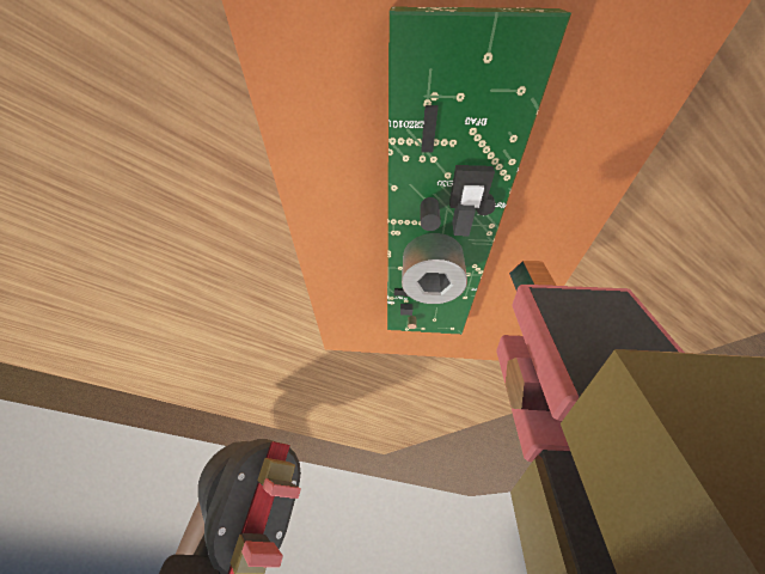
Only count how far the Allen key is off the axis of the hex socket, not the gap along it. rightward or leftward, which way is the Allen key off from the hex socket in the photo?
rightward

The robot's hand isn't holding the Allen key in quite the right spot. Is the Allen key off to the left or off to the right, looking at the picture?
It's off to the right.

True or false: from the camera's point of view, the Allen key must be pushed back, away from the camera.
True

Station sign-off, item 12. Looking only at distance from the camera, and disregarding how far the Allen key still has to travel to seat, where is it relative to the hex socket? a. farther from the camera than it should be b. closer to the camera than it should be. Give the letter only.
b

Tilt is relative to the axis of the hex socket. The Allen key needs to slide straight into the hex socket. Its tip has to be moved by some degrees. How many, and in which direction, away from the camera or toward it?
8 degrees, toward the camera.

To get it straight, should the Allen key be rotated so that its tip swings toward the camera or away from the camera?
Toward the camera
